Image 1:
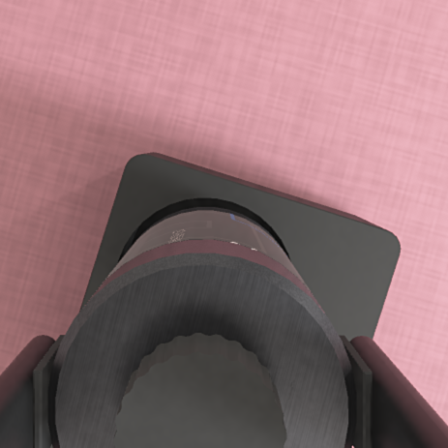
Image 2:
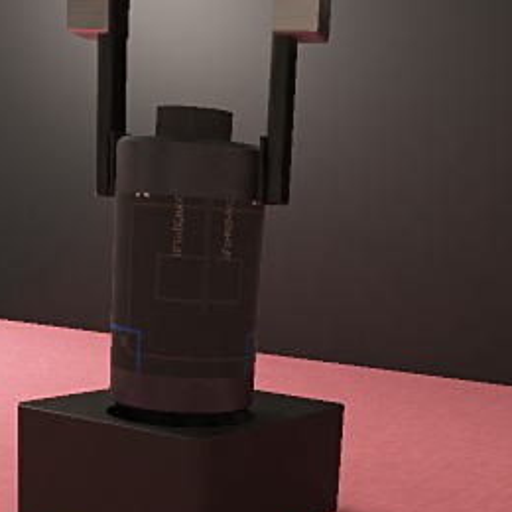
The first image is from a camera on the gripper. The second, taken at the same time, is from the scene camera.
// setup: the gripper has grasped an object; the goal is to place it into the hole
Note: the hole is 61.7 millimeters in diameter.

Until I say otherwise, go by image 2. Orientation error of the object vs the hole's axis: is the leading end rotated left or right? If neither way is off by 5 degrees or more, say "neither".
neither
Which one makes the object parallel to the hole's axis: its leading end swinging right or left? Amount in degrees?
Right, 1 degree
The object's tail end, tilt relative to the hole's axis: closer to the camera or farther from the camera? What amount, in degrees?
0 degrees
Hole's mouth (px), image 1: (204, 288)
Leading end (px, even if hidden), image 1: (206, 293)
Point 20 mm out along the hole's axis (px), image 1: (204, 301)
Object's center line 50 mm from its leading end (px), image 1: (204, 334)
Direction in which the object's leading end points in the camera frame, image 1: [0.02, -0.01, 1.00]
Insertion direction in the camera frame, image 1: [0.01, -0.01, 1.00]
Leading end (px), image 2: (181, 403)
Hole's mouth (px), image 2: (181, 412)
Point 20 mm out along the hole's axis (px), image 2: (183, 364)
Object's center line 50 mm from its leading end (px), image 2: (187, 280)
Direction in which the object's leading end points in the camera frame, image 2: [-0.07, 0.97, 0.24]
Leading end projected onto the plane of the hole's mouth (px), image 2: (181, 412)
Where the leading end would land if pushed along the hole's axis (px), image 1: (206, 291)
